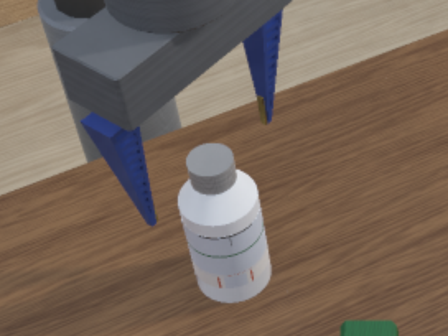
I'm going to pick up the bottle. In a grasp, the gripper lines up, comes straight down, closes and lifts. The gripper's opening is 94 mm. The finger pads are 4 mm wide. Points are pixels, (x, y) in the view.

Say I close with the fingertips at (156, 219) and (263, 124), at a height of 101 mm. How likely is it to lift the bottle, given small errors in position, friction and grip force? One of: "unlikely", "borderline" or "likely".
likely
